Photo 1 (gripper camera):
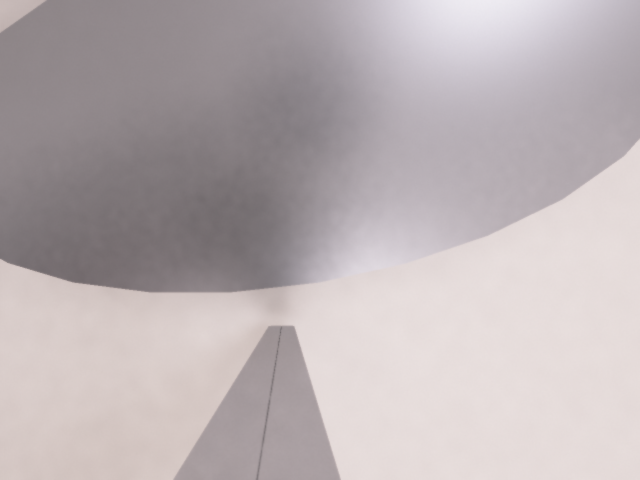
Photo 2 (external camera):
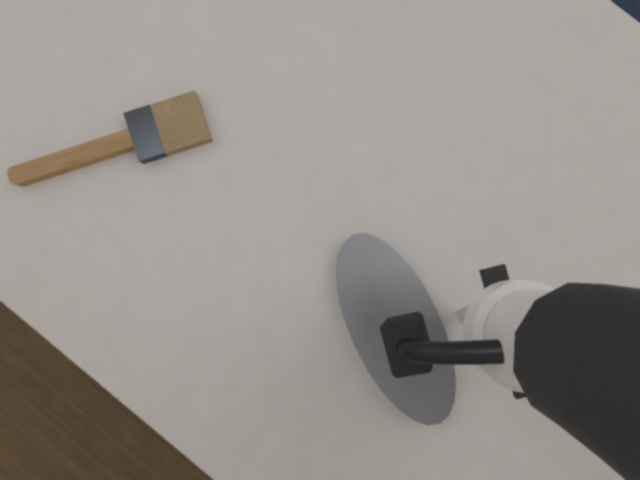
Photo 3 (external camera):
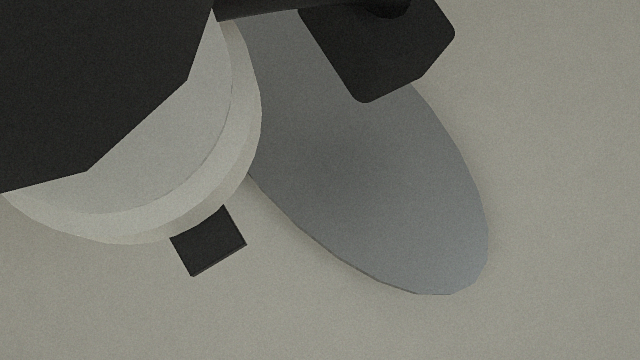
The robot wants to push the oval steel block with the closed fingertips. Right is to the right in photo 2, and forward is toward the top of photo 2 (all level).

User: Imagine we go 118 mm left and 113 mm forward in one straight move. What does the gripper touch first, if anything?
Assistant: The oval steel block
